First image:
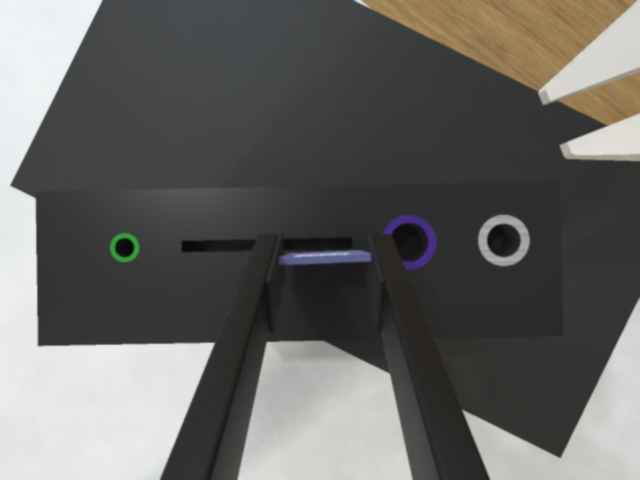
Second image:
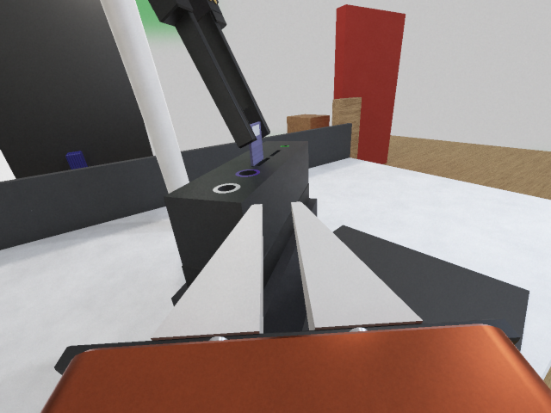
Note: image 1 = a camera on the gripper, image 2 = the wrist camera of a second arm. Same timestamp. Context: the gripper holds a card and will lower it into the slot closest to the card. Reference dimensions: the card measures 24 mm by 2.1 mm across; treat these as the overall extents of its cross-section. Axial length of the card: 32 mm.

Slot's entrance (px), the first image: x=314, y=244
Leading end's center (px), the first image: x=324, y=254
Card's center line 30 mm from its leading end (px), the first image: x=324, y=259
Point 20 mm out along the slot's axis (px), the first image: x=312, y=244
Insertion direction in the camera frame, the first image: [0.00, 0.00, 1.00]
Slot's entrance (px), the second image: x=263, y=161
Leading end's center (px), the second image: x=257, y=162
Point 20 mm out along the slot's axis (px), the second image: x=261, y=138
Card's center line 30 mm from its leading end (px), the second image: x=254, y=126
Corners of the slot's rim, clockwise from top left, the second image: x=255, y=165, x=266, y=157, x=270, y=158, x=259, y=165
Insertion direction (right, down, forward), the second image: [0.07, 0.91, 0.42]
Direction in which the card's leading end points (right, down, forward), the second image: [0.07, 0.91, 0.42]
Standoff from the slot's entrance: 0.1 mm
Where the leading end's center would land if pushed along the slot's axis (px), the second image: x=257, y=162
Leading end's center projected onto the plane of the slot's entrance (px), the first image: x=324, y=254

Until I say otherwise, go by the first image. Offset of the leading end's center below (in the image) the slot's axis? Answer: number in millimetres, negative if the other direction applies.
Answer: 3.7

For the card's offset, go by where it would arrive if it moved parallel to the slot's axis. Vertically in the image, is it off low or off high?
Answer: Low

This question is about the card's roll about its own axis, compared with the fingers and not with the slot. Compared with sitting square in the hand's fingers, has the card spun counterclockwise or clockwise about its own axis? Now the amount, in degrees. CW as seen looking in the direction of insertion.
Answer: Counterclockwise, 2°

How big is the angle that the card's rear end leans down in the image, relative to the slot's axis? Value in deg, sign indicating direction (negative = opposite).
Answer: 0
